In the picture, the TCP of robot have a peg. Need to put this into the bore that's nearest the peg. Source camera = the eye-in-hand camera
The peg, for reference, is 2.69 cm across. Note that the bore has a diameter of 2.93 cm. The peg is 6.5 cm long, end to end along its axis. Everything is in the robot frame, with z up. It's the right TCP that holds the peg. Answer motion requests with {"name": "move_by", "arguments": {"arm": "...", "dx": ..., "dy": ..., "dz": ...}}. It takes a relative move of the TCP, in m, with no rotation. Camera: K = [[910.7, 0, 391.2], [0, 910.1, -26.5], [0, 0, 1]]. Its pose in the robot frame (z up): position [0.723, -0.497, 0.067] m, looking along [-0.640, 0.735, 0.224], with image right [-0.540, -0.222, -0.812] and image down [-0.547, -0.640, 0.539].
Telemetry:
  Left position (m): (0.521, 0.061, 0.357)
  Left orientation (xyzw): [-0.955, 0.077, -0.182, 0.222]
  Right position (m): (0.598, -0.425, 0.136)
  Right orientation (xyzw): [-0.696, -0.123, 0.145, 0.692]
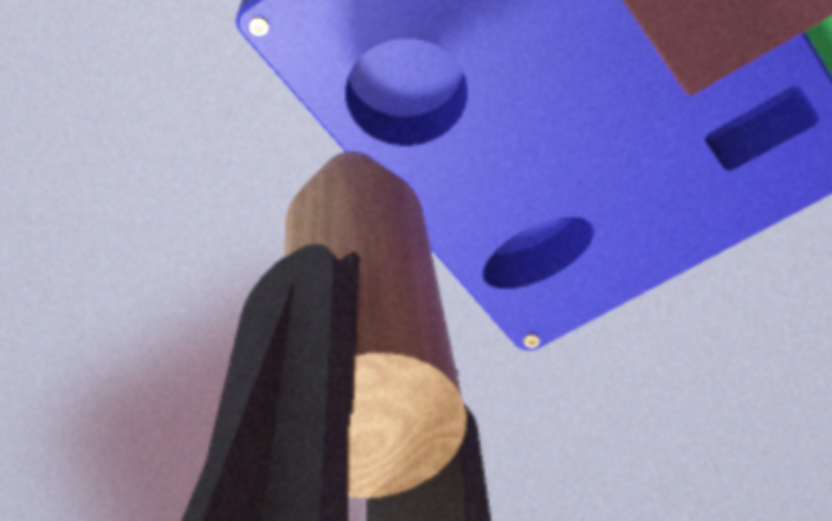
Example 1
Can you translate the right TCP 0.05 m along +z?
{"name": "move_by", "arguments": {"arm": "right", "dx": 0.000, "dy": 0.000, "dz": 0.050}}
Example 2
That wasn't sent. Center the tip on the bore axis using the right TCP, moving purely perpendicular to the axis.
{"name": "move_by", "arguments": {"arm": "right", "dx": -0.004, "dy": -0.002, "dz": -0.012}}
